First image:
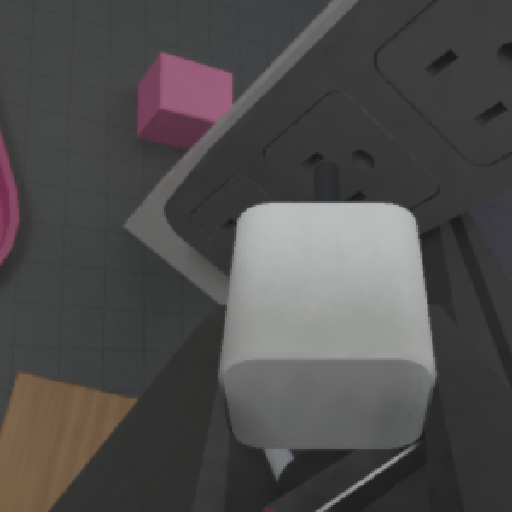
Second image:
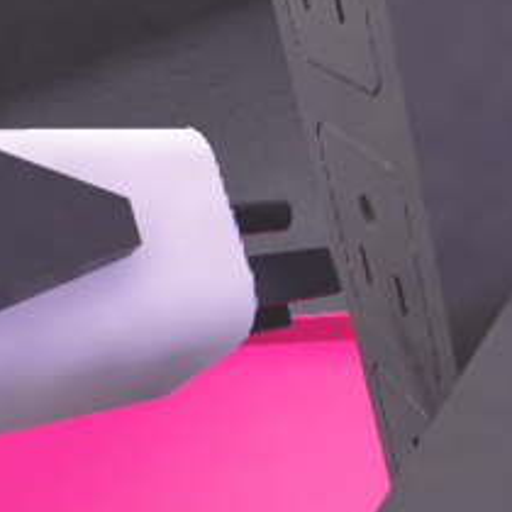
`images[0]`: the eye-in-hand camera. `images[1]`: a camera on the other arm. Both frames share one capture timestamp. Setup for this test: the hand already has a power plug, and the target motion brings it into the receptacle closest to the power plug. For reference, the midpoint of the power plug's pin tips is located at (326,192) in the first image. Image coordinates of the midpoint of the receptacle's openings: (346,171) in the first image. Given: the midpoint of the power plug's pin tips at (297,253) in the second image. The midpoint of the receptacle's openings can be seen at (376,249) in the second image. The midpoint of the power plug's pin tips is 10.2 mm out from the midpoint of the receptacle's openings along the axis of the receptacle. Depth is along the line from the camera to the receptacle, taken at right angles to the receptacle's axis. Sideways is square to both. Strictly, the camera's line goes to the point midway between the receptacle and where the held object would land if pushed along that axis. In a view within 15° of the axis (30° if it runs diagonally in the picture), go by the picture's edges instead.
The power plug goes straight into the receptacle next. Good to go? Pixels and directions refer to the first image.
No. Tilt the power plug's rear end 21° left and 15° away from the camera, pivoting on its tip. Roll it 38° clockwise, as seen from its rear end. Move the power plug 1.3 mm right and 3.0 mm away from the camera. Then guide it straight in.
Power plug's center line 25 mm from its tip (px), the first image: (326,284)
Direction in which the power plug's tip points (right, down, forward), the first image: [0.00, -0.72, 0.69]
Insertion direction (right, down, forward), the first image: [0.42, -0.71, 0.57]
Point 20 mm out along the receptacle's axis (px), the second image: (236,300)
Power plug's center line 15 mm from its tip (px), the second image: (195,265)
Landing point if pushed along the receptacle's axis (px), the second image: (366,229)
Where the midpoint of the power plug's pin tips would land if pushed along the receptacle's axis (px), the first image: (346,160)
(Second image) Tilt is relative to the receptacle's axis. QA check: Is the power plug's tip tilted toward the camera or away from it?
The tip is tilted 23° away from the camera.
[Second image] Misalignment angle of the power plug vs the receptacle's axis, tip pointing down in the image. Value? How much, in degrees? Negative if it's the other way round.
+10
